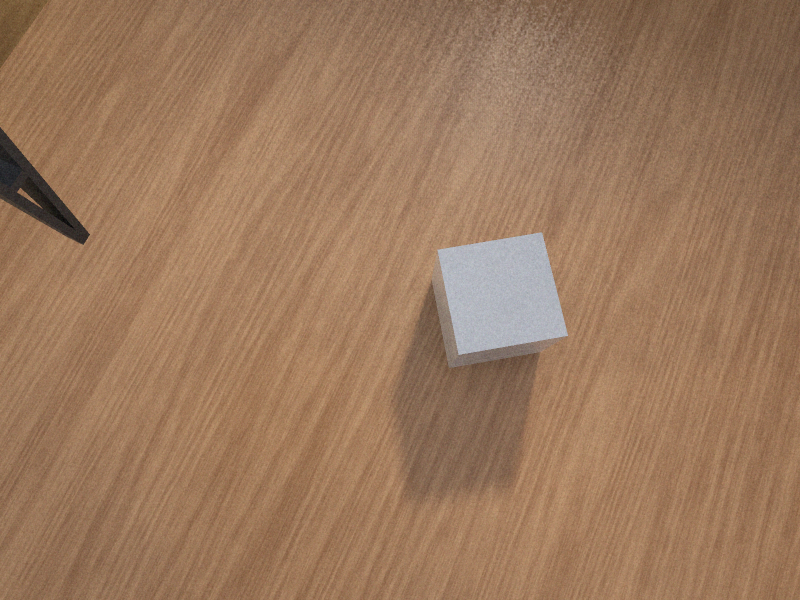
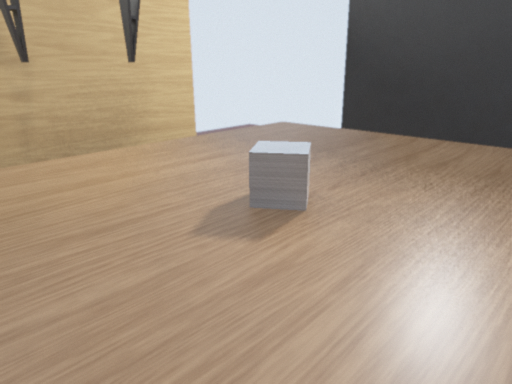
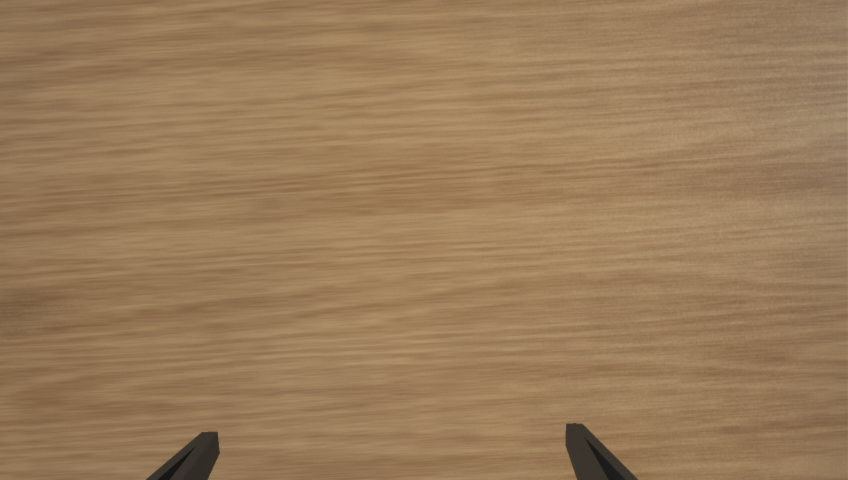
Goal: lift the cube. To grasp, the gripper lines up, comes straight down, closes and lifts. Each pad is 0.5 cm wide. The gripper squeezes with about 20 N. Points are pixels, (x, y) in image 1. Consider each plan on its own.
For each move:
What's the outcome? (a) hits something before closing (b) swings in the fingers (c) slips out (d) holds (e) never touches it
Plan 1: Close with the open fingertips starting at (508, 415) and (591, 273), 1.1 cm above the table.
c
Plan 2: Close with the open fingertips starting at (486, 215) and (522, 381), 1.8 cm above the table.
d
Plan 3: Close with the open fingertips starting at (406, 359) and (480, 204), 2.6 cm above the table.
c
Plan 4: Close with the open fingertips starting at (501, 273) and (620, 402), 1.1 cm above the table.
a
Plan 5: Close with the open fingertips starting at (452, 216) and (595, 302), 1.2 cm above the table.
c
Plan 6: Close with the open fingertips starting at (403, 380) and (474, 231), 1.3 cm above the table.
c
